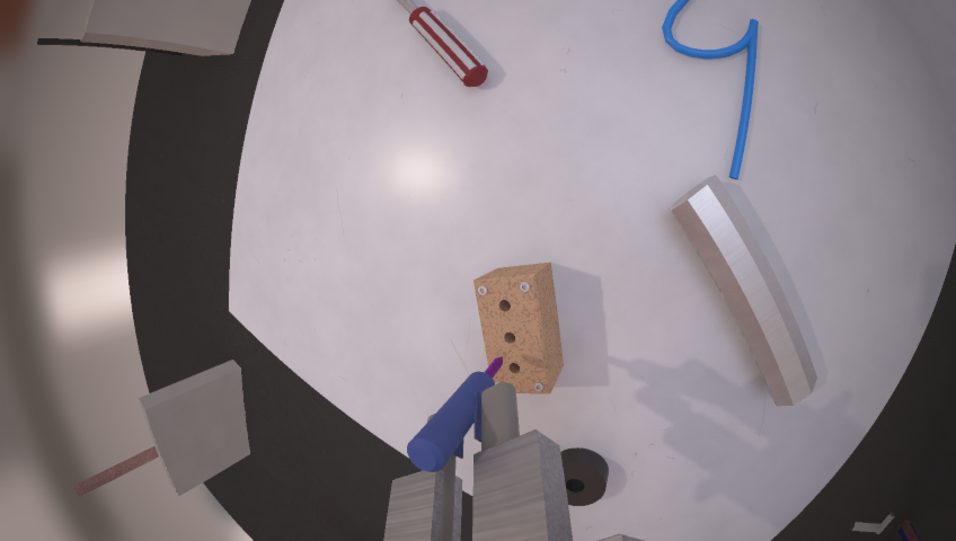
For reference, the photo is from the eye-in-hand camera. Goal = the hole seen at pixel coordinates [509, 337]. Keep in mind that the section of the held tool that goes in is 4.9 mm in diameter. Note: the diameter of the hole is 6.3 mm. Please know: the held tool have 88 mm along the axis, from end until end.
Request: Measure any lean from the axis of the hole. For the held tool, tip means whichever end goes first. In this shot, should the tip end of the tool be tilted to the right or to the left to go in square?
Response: It should be tilted to the right.

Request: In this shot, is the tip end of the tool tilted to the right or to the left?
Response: It's tilted to the left.

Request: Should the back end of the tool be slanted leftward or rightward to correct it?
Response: It should be slanted leftward.

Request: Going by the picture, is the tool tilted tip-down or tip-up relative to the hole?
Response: tip-down

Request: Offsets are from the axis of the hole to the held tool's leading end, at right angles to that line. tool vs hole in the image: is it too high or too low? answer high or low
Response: low
